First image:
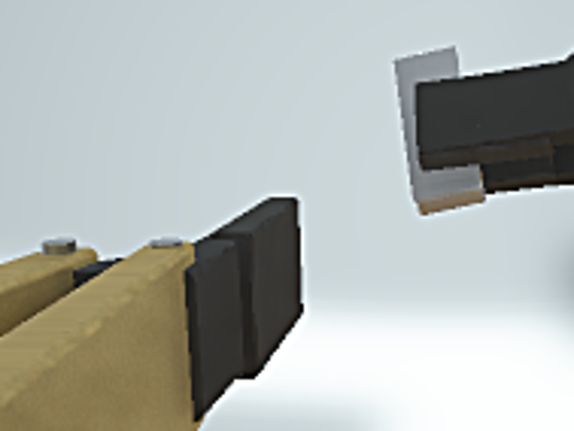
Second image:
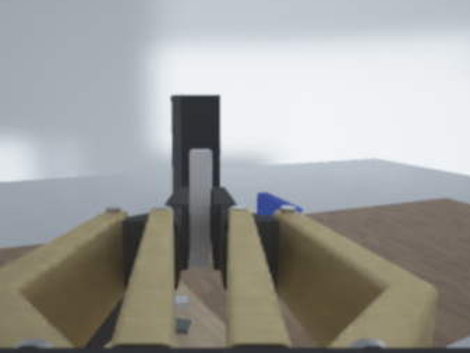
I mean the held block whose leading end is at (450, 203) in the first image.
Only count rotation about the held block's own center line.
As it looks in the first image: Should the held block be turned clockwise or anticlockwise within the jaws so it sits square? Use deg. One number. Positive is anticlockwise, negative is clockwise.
-2
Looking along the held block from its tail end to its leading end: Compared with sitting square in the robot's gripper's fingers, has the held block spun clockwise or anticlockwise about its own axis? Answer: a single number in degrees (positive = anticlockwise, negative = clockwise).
-2
